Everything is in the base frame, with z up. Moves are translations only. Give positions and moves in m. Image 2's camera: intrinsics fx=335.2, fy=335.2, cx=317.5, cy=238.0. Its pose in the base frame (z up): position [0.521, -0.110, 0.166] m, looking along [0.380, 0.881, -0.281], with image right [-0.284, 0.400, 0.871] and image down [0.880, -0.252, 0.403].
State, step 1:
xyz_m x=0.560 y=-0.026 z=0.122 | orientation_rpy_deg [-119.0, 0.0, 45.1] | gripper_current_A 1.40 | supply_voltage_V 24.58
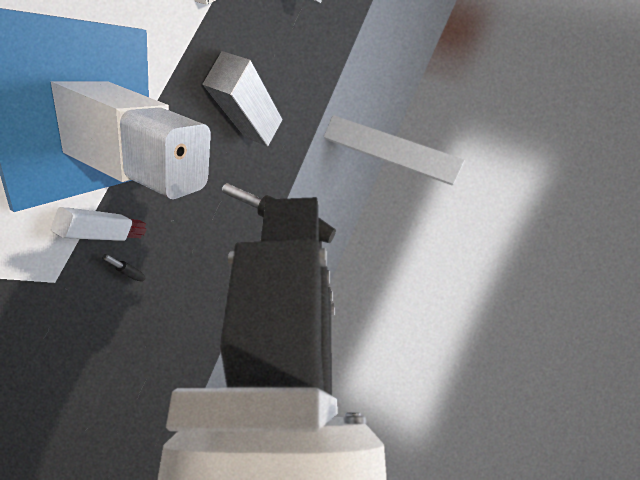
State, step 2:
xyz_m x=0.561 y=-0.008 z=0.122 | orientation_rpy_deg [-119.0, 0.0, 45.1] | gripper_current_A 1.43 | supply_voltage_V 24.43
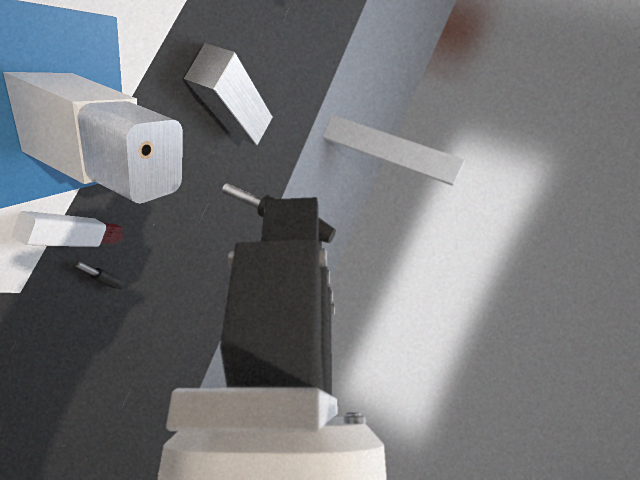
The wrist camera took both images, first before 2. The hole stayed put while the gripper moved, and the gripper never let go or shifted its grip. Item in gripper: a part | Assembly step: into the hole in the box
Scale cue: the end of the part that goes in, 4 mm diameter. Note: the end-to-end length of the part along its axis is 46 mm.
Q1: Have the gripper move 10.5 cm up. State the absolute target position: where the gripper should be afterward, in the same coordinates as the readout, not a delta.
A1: x=0.561 y=-0.008 z=0.227
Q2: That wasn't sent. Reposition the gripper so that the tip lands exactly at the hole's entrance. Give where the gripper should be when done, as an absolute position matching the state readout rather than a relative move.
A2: x=0.559 y=-0.010 z=0.084
